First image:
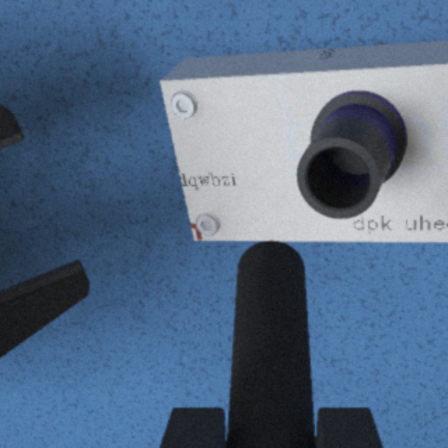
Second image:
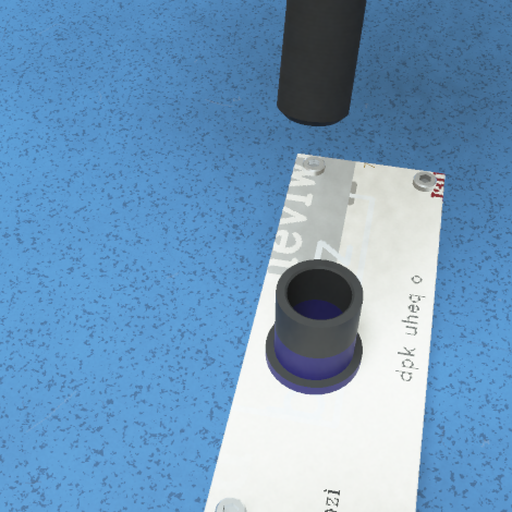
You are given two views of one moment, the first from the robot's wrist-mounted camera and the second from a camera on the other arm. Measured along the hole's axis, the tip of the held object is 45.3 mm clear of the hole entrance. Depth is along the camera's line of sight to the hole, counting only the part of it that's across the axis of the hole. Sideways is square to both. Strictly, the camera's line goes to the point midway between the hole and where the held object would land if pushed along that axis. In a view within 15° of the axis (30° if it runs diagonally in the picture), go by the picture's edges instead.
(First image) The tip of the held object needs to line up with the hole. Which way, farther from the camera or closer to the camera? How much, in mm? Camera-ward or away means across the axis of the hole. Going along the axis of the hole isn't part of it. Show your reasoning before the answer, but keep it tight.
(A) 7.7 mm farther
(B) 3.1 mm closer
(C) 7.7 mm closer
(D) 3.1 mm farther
The first image: tip at x=271, y=267, hole at x=337, y=179
The second image: tip at x=311, y=114, hole at x=319, y=292
Let g be the gap along the axis, d the offset away from the first image's camera, and s the offset to the right in the first image
s ≈ -2.9 mm
In the first image it looks 18.0 mm out along the axis: 0.46 g + 0.89 d + 0.02 s = 18.0
In the second image it looks 28.2 mm out along the axis: 0.63 g - 0.47 d + 0.62 s = 28.2
Solving: g = 45.3 mm, d = -3.1 mm
So: D

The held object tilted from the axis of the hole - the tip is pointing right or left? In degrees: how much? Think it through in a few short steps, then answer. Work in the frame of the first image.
Tip at x=271, y=267
30 mm back along its center line: x=271, y=371
If it were straight, that would be at x=212, y=369
The difference has a component of 51.6 px right
At about 6.88 px/mm, that's 51.6 / 6.88 = 7.5 mm
Its tail end leans asin(7.5 / 30) = 14° that way, so its tip points left
So: Left, 14°

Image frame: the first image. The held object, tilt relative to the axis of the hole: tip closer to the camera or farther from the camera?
Farther

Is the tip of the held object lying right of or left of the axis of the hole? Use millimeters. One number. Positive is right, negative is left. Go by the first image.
-2.9
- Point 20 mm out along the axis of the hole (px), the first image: x=314, y=222
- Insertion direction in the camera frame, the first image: [0.29, -0.64, 0.71]
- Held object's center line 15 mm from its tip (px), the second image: x=324, y=18
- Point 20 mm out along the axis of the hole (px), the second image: x=326, y=225
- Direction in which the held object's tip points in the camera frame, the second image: [-0.08, 0.79, 0.61]
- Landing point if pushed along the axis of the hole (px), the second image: x=299, y=292
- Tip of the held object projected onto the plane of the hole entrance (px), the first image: x=332, y=161
